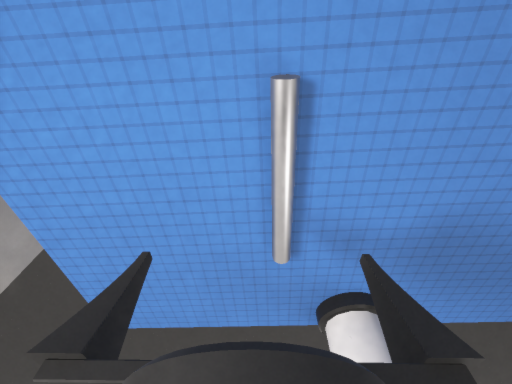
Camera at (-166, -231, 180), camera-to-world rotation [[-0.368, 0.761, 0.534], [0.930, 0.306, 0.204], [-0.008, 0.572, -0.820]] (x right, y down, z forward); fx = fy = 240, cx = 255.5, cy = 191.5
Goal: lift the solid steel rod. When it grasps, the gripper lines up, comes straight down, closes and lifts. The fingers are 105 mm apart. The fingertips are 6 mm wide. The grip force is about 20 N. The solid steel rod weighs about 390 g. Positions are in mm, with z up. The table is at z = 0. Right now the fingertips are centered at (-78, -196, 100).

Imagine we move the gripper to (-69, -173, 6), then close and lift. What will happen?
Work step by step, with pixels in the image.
Open fingertips: (218, 182) and (340, 183)
Their height above the table: 6 mm
Way in: clear.
The fingers overlap it by 13 mm from their tips.
Width at the pads: 19 mm
Once gripped, the pads press on it head-on.
Weight: about 390 g
Center of mass: (282, 188), 3 mm horizontally from the middle of where it's gripped
The pads can hold that.
Answer: It's held firmly, and lifts cleanly.

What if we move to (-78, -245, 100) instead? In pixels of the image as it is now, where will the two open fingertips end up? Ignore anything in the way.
(44, 228) and (272, 230)

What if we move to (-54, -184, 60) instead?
(185, 235) and (335, 236)

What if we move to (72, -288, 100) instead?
(0, 346) and (139, 348)

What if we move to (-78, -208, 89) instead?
(137, 233) and (335, 235)

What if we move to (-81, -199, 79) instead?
(161, 220) and (347, 222)

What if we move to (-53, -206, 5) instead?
(176, 184) and (296, 185)

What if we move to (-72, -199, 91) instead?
(151, 247) and (345, 249)

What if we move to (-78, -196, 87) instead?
(159, 236) and (352, 239)
